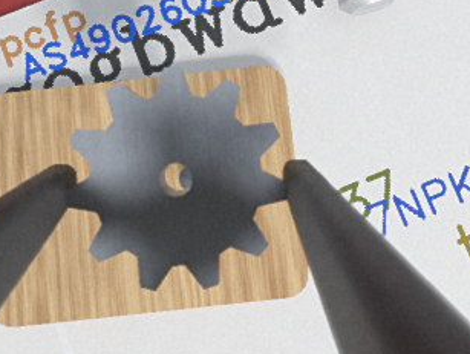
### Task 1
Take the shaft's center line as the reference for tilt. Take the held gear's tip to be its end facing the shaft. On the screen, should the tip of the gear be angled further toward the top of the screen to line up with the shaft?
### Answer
No

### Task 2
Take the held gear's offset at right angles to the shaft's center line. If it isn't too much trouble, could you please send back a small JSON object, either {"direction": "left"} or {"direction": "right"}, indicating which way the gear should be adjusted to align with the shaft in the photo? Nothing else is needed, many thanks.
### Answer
{"direction": "right"}

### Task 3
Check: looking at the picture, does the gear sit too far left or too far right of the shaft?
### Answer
Too far left
